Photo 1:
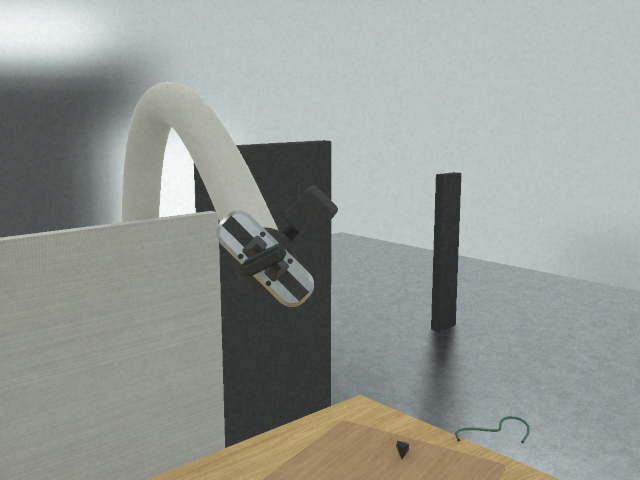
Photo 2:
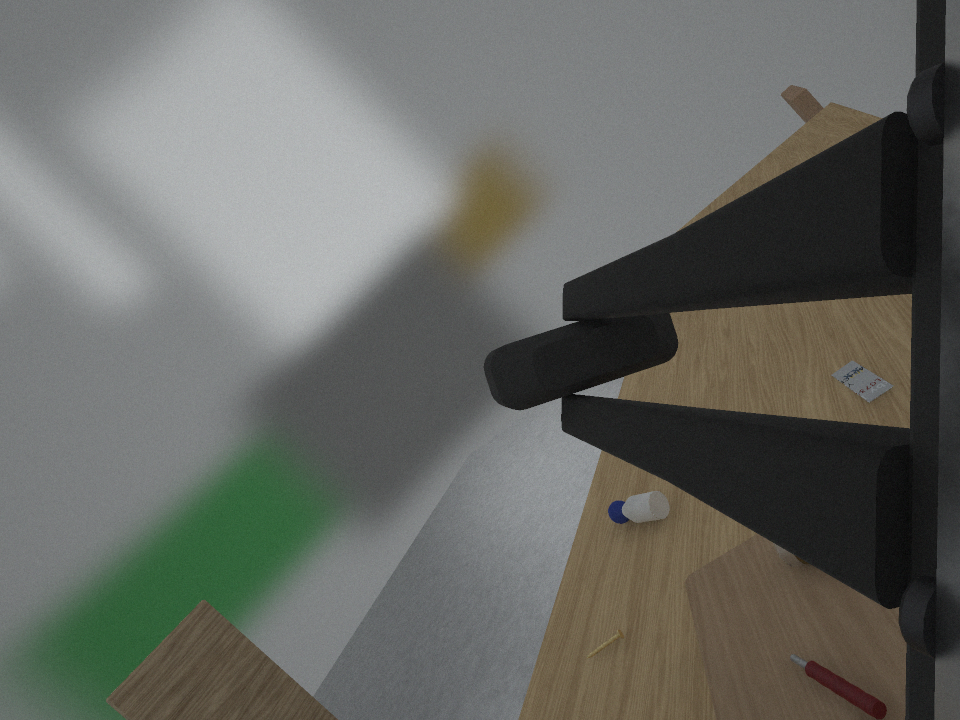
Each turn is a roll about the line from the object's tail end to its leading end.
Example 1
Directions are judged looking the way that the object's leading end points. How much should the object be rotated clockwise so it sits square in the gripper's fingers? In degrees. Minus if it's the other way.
18.2
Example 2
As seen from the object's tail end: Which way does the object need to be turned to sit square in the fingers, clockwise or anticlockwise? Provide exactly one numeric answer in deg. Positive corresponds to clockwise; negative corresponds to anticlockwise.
18.2
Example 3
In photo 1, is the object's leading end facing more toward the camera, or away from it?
Toward
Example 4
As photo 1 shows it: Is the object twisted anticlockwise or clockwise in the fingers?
Clockwise
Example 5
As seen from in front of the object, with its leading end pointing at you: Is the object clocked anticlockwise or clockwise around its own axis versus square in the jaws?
Clockwise
